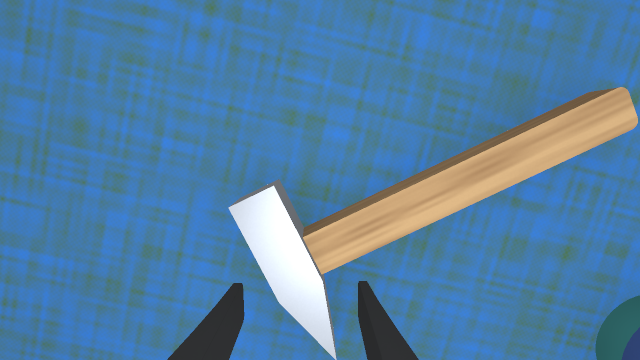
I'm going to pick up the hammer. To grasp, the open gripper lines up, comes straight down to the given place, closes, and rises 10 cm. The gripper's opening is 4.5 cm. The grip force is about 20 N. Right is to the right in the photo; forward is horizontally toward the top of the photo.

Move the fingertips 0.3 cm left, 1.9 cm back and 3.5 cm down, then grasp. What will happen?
It's held firmly, and lifts cleanly.

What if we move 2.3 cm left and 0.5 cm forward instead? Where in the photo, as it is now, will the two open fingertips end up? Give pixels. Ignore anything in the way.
(183, 288) and (298, 286)

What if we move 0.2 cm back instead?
(243, 304) and (357, 302)

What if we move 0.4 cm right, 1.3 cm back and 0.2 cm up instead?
(252, 334) and (367, 332)

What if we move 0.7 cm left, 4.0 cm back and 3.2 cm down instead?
(246, 343) and (335, 342)

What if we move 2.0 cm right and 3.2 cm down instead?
(298, 268) and (390, 266)

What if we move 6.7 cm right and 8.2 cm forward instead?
(423, 86) and (546, 85)
